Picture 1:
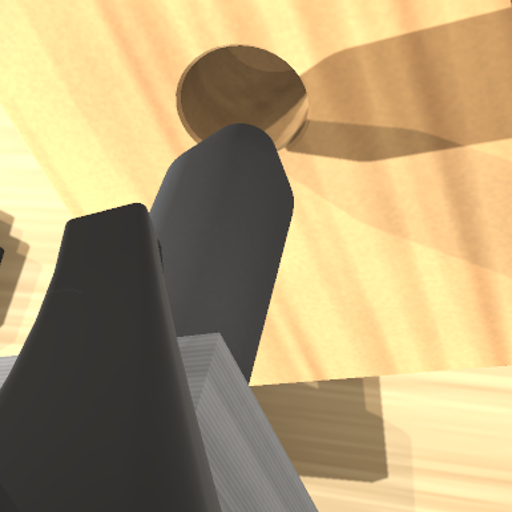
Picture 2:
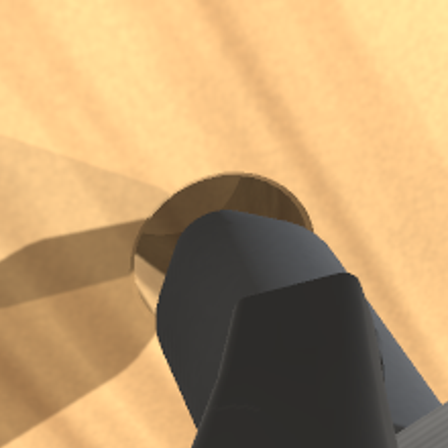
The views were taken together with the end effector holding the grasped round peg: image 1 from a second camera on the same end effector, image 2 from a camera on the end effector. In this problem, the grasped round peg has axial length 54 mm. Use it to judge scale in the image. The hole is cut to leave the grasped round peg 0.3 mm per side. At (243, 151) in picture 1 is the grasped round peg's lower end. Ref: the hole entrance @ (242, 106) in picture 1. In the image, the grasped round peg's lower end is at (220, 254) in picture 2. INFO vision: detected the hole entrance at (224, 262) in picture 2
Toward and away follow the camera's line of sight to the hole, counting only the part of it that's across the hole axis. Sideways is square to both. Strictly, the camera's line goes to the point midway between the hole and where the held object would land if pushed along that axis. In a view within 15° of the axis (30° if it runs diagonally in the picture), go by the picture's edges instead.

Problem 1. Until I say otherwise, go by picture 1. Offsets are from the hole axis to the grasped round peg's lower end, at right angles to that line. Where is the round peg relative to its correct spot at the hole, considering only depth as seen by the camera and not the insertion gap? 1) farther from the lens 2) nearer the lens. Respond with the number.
1
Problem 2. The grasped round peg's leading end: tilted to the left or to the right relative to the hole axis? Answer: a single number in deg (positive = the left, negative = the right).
0
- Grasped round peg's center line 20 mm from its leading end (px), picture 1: (205, 263)
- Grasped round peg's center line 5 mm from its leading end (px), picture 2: (237, 284)
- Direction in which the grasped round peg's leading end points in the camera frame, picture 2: [-0.31, -0.59, 0.75]
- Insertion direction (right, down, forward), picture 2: [-0.31, -0.59, 0.75]
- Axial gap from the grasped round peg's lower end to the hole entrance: 4.3 mm
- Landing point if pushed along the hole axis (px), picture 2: (207, 231)
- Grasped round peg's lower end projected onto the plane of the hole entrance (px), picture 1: (250, 130)
